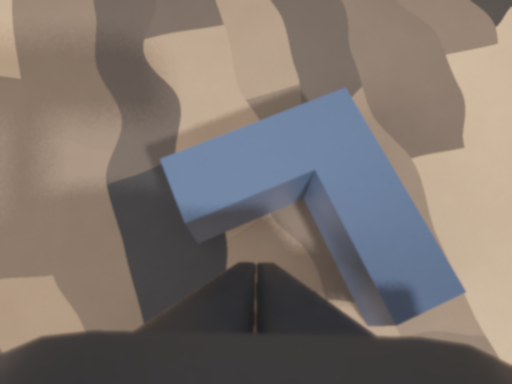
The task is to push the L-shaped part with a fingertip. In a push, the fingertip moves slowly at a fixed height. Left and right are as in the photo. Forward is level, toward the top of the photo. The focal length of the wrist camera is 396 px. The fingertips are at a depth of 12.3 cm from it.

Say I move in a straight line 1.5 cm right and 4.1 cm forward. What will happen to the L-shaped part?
It slides, and turns clockwise by about 20° (seen from above).

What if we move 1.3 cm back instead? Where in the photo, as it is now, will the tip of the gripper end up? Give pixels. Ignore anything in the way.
(256, 313)

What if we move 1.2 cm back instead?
(256, 307)
